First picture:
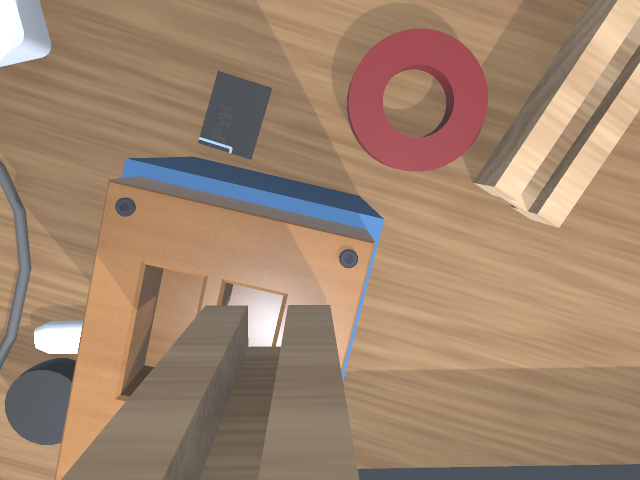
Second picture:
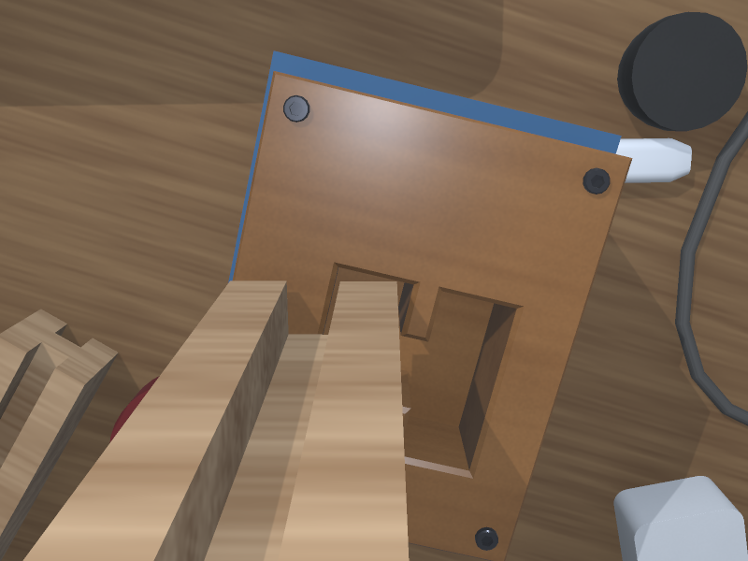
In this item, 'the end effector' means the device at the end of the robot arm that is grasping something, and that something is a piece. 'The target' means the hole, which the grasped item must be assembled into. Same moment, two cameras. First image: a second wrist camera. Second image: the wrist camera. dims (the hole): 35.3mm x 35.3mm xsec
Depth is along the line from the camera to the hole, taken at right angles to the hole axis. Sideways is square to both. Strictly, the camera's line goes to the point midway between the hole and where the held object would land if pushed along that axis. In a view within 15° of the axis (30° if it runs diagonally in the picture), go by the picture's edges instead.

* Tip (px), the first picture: (268, 365)
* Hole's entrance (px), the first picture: (200, 347)
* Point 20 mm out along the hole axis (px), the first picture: (182, 377)
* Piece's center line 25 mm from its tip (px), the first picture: (259, 404)
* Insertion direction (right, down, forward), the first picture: [-0.01, -0.15, 0.99]
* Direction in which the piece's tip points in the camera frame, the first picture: [-0.02, -0.10, 0.99]
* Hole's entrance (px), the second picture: (406, 374)
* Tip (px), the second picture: (315, 358)
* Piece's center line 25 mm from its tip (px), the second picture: (300, 418)
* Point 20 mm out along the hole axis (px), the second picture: (410, 416)
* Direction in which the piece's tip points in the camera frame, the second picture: [0.02, -0.28, 0.96]
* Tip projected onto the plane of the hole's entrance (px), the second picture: (316, 354)
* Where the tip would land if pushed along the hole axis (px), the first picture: (269, 362)

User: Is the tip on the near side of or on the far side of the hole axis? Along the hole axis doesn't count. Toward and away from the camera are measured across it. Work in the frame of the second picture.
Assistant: Near side

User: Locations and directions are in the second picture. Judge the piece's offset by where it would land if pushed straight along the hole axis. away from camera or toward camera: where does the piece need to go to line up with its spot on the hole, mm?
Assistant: away from camera, 2.8 mm

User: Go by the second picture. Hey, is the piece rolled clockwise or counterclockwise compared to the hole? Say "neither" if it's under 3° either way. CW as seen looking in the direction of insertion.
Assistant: Counterclockwise

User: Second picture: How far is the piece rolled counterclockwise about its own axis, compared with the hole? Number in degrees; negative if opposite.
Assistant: +13

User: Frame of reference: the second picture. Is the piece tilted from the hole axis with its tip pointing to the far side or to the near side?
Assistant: Near side

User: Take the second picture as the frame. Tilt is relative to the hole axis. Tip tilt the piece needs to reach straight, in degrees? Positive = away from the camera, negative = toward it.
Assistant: +3°
